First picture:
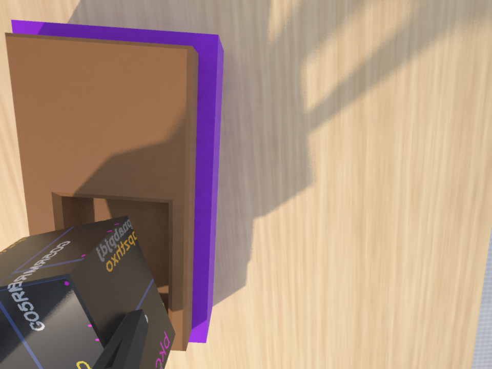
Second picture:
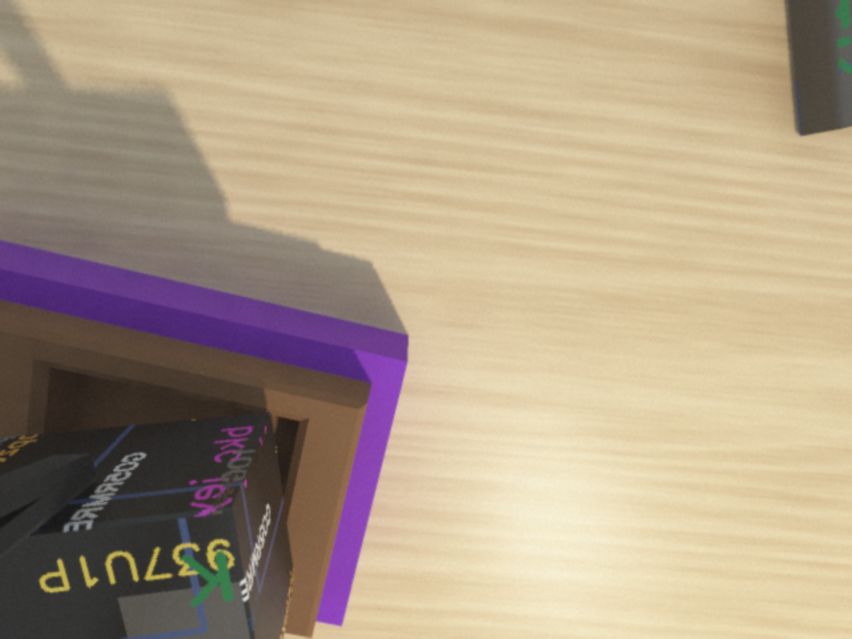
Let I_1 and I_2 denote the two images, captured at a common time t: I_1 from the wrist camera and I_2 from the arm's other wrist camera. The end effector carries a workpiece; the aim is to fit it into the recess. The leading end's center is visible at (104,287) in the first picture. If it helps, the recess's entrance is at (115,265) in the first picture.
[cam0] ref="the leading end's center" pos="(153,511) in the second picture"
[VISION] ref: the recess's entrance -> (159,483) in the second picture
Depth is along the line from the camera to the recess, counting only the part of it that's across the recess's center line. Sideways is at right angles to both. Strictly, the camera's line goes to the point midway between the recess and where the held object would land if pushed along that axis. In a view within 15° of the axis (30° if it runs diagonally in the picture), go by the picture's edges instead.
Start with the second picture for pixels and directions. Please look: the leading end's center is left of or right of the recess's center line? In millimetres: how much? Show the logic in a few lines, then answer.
Leading end at (153,511), recess at (159,483)
Gap along the axis ≈ 9.1 mm
Pushed straight in, it lands at (175,486)
Its miss has a component of 13.7 px right
Scale that way ≈ 4.91 px/mm
Offset = 13.7 / 4.91 = 2.8 mm
Answer: Right, 2.8 mm
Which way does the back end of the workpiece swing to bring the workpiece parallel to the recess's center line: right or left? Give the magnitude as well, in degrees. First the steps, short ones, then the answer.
Leading end at (153,511)
20 mm back along its center line: (102,591)
If it were straight, that would be at (89,587)
The difference has a component of 12.9 px right
At about 6.68 px/mm, that's 12.9 / 6.68 = 1.9 mm
Its back end leans asin(1.9 / 20) = 5° that way, so its leading end points left
Answer: Left, 5 degrees
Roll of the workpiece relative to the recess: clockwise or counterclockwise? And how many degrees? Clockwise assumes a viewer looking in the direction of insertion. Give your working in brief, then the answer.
Across its leading end, its midline runs from (20,526) to (281,497)
Matched to the recess, that would run from (16,492) to (280,528)
So it's rolled about 17° counterclockwise
Answer: Counterclockwise, 17 degrees
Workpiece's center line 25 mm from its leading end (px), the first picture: (55,351)
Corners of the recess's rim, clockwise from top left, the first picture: (57,197), (167,204), (167,326), (69,320)
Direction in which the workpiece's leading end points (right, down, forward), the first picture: [0.03, -0.33, 0.94]
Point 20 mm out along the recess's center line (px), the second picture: (102,545)
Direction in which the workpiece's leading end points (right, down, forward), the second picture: [-0.12, -0.25, 0.96]
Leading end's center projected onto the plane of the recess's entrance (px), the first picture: (116,273)
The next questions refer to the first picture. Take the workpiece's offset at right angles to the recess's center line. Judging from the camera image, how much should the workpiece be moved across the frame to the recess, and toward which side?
2.0 mm toward the left
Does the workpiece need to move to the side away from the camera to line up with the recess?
No
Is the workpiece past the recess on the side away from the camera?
Yes
